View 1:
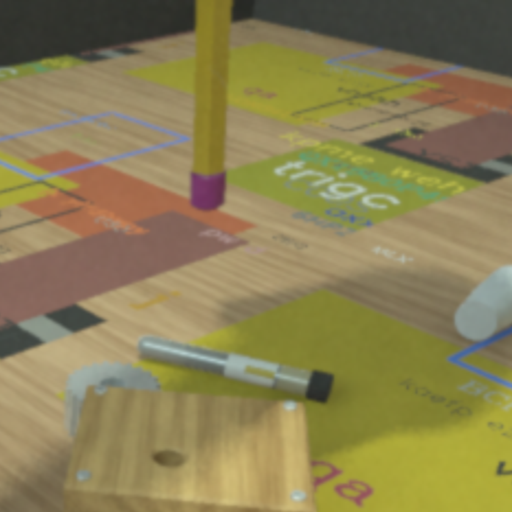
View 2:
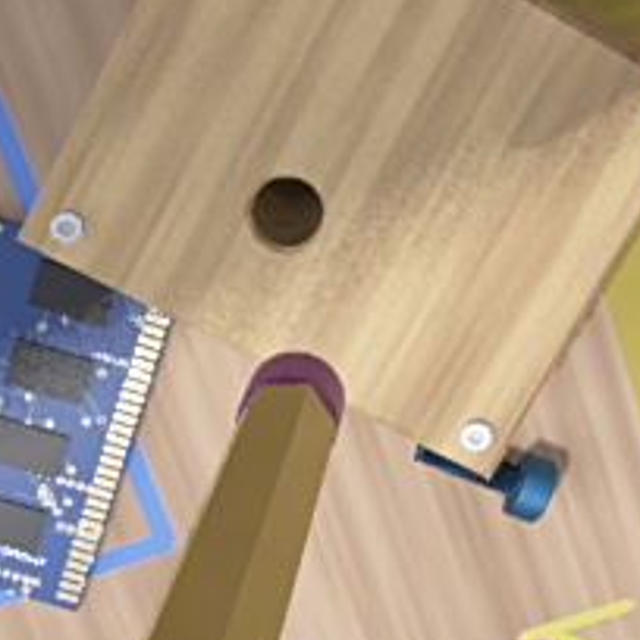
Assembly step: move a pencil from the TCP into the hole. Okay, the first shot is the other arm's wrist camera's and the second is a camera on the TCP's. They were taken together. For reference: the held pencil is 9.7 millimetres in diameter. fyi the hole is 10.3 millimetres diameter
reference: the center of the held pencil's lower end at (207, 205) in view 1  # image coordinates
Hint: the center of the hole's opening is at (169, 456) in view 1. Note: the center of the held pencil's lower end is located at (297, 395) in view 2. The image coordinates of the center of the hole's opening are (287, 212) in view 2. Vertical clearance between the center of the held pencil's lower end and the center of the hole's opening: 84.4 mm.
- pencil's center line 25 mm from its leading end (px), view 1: (210, 115)
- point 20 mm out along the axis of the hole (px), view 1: (175, 403)
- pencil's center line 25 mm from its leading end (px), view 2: (267, 479)
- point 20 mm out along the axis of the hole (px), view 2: (283, 244)
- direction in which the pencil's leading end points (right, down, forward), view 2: [0.01, -0.31, 0.95]
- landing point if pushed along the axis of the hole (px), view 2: (309, 219)
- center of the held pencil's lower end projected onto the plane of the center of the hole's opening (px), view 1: (179, 456)

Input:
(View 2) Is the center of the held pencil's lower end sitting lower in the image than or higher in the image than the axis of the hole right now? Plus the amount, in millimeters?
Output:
lower, 0.9 mm

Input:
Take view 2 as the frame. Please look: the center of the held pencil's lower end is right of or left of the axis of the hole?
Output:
right

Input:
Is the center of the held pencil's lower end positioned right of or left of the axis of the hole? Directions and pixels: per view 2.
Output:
right

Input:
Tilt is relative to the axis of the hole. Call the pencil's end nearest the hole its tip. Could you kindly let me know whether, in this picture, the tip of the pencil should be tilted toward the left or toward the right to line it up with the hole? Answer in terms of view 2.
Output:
The tip should be tilted toward the left.

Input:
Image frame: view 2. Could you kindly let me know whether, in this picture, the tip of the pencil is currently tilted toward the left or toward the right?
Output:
The tip is tilted toward the right.
